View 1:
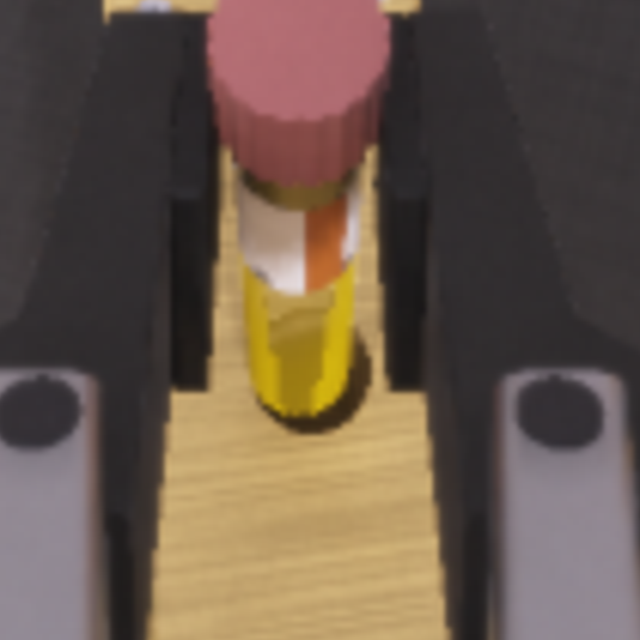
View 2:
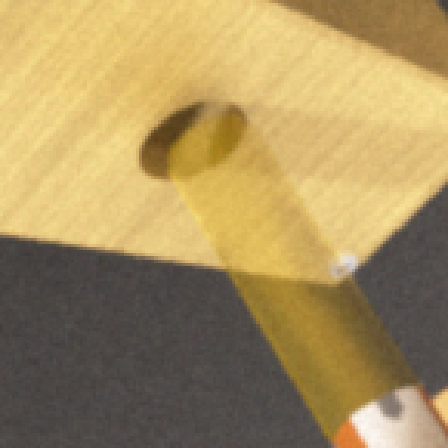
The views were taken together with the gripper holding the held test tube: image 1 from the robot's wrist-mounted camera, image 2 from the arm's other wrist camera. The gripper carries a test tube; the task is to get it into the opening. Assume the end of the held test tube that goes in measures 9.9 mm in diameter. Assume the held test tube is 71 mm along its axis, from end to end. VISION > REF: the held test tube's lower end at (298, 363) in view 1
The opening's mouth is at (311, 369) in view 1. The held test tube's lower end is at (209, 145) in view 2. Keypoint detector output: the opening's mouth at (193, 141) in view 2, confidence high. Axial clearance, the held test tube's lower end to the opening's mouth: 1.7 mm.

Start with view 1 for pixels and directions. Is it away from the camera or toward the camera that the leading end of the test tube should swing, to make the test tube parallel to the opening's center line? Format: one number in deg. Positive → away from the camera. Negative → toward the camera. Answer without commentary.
0
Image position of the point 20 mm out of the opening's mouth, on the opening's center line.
(312, 300)
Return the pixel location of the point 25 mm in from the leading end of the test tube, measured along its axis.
(298, 273)
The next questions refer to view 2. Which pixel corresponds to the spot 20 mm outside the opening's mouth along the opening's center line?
(285, 290)
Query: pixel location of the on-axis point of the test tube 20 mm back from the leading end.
(303, 296)
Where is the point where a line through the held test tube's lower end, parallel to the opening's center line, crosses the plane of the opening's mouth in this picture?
(202, 133)
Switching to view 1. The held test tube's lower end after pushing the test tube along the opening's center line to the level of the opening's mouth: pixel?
(298, 369)
